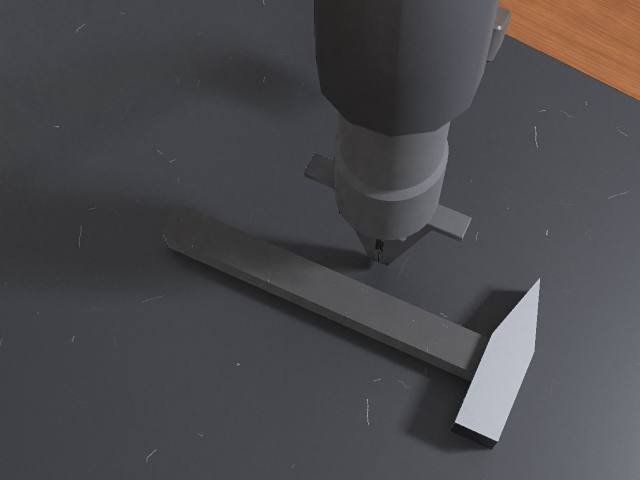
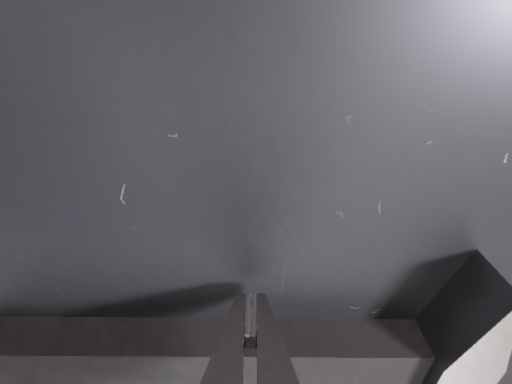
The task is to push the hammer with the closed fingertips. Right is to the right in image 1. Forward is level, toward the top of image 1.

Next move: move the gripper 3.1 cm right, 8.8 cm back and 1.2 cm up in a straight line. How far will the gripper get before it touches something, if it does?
About 2.8 cm
